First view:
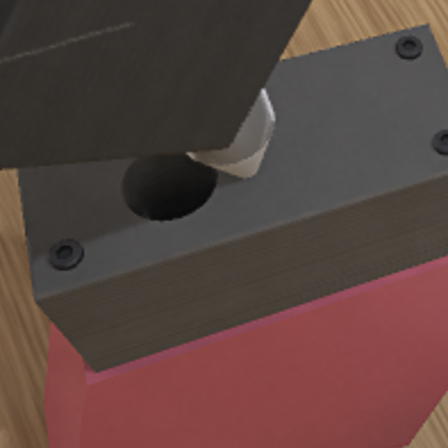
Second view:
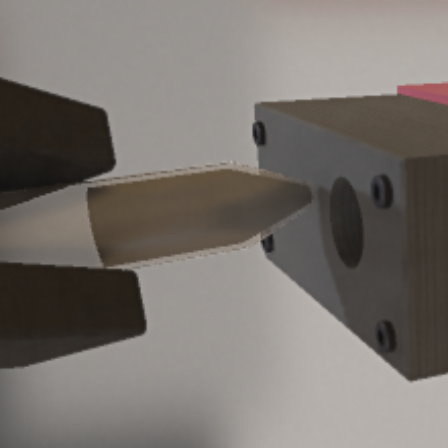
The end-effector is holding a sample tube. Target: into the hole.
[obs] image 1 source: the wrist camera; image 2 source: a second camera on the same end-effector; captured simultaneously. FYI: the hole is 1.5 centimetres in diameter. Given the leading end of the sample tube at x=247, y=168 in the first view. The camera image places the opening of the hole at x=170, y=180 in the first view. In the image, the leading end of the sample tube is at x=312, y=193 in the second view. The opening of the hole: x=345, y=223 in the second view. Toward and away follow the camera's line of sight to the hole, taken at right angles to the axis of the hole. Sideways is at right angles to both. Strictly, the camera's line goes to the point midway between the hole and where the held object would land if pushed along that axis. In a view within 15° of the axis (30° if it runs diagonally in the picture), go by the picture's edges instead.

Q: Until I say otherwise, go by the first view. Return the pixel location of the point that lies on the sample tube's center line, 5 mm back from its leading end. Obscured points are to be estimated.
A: x=239, y=153
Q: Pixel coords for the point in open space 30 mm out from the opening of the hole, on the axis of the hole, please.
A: x=121, y=75
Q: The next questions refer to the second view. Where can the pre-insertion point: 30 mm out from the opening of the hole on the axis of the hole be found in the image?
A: x=154, y=246
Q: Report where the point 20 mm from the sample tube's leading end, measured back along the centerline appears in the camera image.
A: x=197, y=212
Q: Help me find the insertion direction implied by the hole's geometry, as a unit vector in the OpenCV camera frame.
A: [0.89, -0.16, 0.43]
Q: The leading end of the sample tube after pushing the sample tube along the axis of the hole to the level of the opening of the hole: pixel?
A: x=319, y=192
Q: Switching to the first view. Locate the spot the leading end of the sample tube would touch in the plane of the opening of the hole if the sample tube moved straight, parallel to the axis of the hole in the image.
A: x=248, y=172
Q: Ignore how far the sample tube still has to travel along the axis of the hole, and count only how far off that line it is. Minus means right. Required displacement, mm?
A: 11.7 mm
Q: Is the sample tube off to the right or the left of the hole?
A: It's off to the right.
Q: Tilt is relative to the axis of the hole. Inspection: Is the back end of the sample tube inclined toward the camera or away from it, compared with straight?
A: The back end is inclined 2° away from the camera.
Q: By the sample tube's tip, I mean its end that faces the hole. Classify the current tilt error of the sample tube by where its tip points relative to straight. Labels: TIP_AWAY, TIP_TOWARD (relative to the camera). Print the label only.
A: TIP_TOWARD
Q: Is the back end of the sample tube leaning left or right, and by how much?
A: Left, 3°
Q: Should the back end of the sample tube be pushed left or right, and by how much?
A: Right, 3°
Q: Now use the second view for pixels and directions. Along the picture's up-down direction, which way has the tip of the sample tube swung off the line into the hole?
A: Upward
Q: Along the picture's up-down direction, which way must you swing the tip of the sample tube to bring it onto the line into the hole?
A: Downward
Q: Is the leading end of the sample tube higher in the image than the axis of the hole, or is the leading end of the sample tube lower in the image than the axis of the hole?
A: higher
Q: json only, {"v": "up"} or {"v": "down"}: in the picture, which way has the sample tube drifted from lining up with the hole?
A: {"v": "up"}
